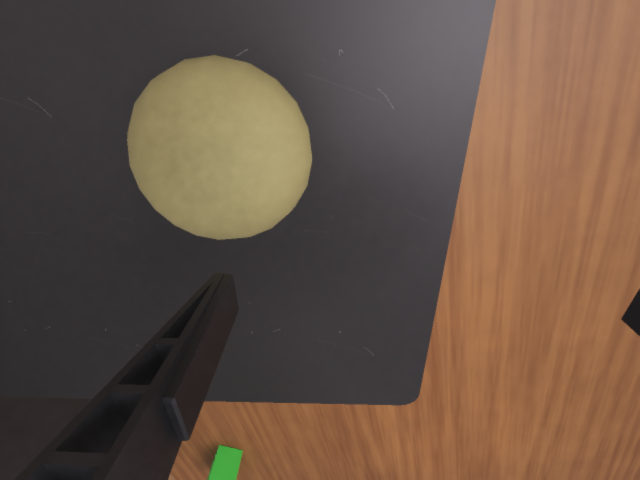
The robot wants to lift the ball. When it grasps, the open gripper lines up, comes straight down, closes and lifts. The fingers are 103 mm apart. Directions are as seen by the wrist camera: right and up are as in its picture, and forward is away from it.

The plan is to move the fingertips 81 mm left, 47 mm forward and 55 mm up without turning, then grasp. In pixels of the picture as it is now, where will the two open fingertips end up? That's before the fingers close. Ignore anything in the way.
(71, 142) and (317, 143)

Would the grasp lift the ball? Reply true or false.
true
